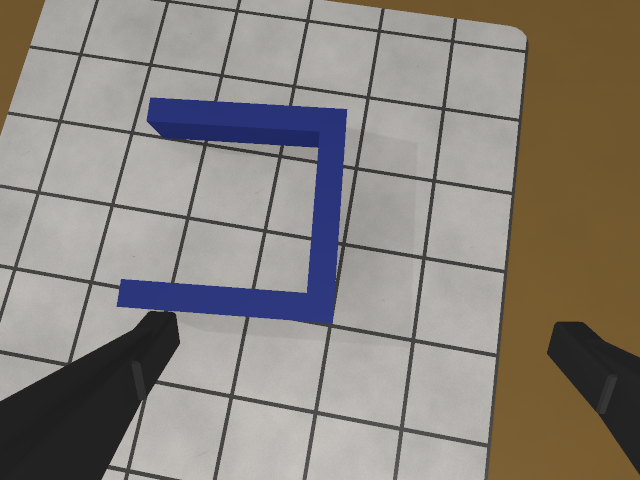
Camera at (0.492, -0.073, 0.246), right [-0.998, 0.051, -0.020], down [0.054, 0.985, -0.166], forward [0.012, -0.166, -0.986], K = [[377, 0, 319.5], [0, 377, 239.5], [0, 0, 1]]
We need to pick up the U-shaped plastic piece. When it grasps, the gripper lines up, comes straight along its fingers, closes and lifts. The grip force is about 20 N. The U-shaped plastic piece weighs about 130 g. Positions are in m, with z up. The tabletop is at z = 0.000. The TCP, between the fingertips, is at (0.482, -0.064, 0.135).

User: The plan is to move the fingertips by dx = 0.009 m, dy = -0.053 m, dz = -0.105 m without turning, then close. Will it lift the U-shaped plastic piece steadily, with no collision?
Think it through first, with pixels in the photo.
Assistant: Open fingertips: (233, 225) and (414, 229)
Their height above the table: 0.031 m
Way in: clear.
Between the pads: nothing. They close 0.004 m short of it.
Answer: No.
